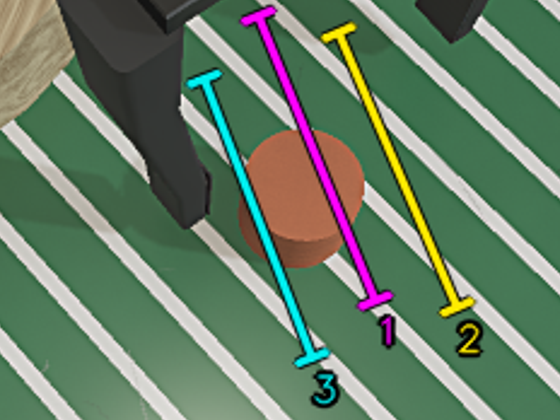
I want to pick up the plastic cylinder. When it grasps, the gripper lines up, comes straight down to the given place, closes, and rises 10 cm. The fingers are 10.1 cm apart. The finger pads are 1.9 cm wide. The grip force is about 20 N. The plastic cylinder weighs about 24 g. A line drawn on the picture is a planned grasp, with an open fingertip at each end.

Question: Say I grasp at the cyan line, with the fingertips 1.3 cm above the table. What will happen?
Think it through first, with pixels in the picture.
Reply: Open fingertips: (204, 78) and (312, 357)
Way in: clear.
The fingers overlap it by 1.1 cm from their tips.
Width at the pads: 3.5 cm
Once gripped, the pads press on it about 15° from head-on.
Weight: about 24 g
Center of mass: (298, 200), 1.3 cm horizontally from the middle of where it's gripped
The pads can hold that.
Answer: It's held firmly, and lifts cleanly.
